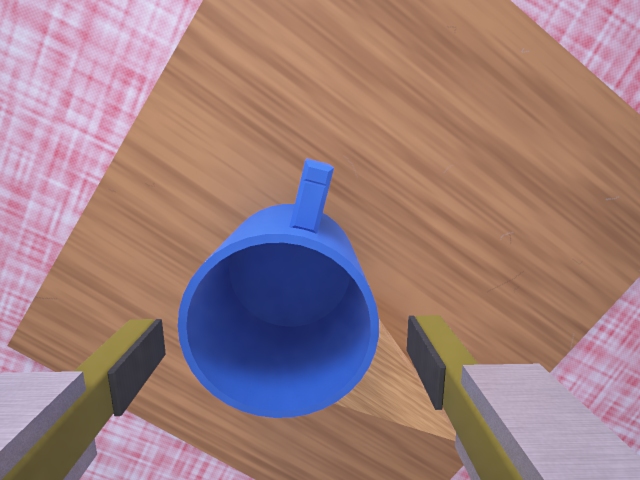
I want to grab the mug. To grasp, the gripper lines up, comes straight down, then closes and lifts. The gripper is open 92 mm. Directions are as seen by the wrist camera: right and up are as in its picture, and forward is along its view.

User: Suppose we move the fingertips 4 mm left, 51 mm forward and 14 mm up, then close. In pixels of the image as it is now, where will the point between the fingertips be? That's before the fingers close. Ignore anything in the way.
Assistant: (287, 282)

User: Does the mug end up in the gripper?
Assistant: Yes
